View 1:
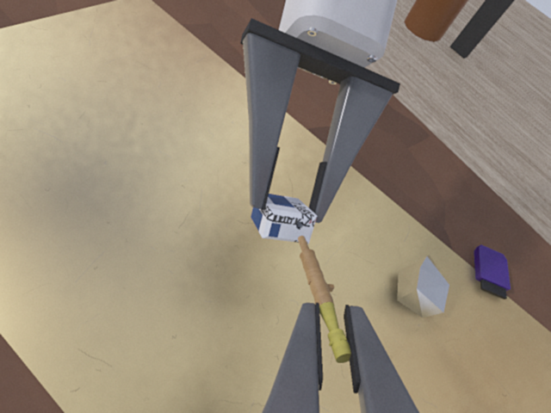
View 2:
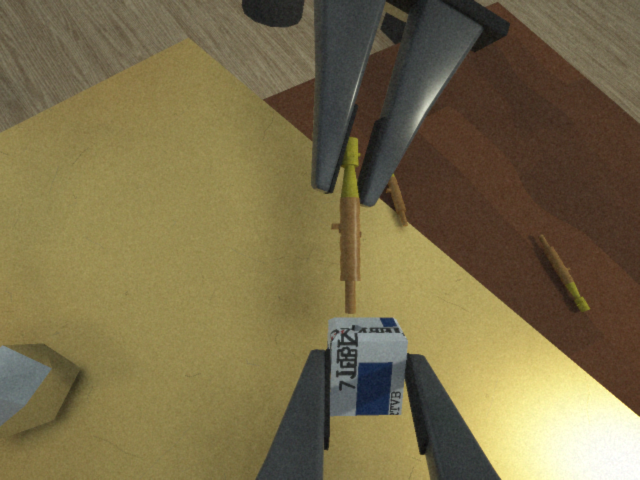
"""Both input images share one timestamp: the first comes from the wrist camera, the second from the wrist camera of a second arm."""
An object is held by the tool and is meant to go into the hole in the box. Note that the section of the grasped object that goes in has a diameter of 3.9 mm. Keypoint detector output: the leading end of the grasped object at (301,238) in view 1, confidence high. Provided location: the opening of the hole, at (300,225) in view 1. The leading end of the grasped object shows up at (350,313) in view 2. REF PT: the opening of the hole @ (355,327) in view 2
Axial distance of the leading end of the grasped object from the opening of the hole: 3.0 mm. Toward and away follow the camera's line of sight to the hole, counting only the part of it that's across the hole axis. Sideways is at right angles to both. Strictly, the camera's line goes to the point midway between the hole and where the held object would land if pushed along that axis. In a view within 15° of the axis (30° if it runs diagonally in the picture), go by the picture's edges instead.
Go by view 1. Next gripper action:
Swing the object's rear end 14 degrees to the right and 12 degrees toward the viewer, pivoting on its tip. Move the object 3.7 mm to the right and 4.3 mm toward the viewer. Then slide it straight in.

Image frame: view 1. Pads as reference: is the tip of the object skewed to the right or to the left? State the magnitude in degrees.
left, 15 degrees
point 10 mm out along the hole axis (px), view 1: (307,233)
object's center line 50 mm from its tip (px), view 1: (332,323)
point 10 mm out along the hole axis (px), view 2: (356,301)
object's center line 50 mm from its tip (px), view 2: (349,177)
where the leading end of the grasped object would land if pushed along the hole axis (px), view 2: (350,320)
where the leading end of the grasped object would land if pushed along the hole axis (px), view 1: (299,235)

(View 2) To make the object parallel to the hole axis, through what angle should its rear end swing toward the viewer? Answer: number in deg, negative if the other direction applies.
18

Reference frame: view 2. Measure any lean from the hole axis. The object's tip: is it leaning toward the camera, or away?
toward

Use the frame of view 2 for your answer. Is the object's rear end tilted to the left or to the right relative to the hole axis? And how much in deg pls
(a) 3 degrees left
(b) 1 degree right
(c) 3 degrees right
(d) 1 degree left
a

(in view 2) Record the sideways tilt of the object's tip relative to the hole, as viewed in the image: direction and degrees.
Right, 3°
